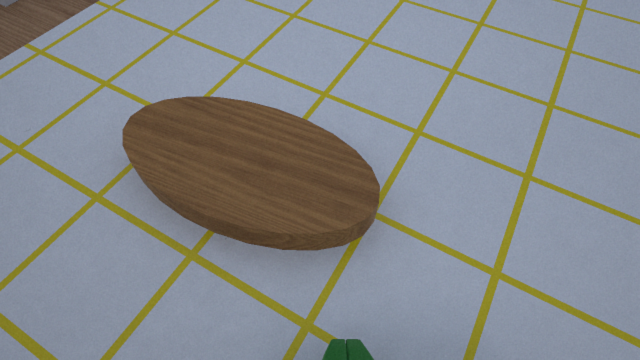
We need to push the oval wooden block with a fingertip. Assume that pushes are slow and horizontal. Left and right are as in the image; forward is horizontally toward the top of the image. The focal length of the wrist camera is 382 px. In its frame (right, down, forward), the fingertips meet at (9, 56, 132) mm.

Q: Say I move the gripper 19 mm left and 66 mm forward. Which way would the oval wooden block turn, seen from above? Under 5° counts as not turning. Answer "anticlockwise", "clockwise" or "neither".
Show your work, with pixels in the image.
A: The push goes from (345, 343) to (296, 185).
In the image, it goes mostly up.
The center of mass is at (247, 166). Projected to the push's height, it's at (246, 162).
The push's line passes right of the center of mass.
Pushing up, right of the center of mass, turns it counterclockwise.
Answer: anticlockwise
